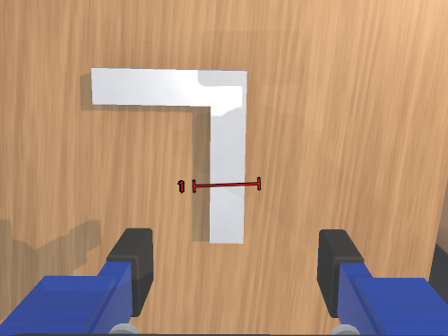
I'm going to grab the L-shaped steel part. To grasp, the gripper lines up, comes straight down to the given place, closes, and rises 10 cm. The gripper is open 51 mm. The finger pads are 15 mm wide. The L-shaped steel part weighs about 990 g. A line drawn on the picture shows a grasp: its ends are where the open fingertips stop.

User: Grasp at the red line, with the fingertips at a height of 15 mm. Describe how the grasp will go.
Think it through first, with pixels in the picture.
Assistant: Open fingertips: [194, 186] and [259, 183]
Way in: clear.
The fingers overlap it by 6 mm from their tips.
Width at the pads: 27 mm
Once gripped, the pads press on it head-on.
Weight: about 990 g
Center of mass: [199, 129], 49 mm horizontally from the middle of where it's gripped
That's more twist than the pads can resist.
Answer: It swings in the fingers, since they grip too far from its center of mass.
